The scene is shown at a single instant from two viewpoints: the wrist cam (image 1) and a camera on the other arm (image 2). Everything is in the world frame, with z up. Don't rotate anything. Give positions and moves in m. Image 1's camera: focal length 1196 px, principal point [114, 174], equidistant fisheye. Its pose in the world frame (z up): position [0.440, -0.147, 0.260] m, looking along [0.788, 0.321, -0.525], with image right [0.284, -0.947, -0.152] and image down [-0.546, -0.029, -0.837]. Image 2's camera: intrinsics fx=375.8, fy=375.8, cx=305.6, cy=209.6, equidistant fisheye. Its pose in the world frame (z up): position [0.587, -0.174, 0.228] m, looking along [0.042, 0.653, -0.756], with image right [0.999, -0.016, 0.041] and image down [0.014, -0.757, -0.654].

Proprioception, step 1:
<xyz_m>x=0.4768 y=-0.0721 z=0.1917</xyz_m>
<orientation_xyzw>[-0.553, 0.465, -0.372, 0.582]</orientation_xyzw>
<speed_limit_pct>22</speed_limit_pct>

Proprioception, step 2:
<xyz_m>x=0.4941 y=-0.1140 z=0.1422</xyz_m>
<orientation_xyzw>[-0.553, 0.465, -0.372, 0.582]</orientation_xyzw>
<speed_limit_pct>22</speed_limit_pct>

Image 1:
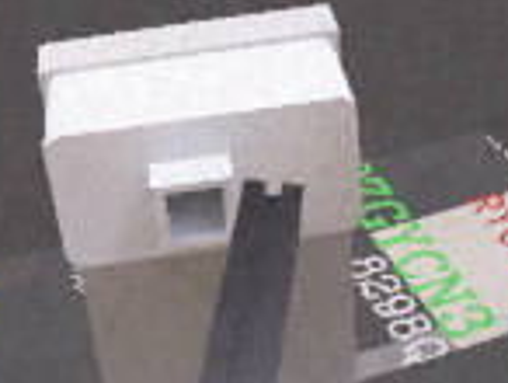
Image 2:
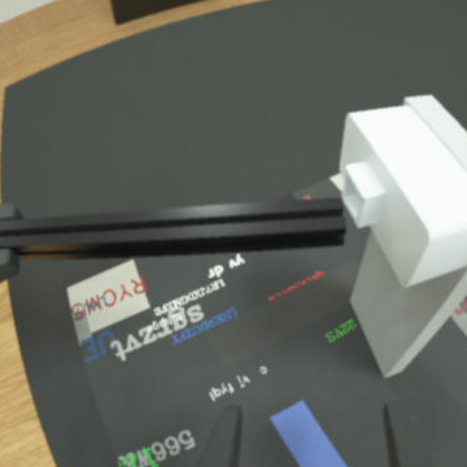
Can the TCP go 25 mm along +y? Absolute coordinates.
x=0.4941 y=-0.0890 z=0.1422
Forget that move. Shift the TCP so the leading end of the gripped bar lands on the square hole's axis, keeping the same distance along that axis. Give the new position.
x=0.4902 y=-0.1016 z=0.1361
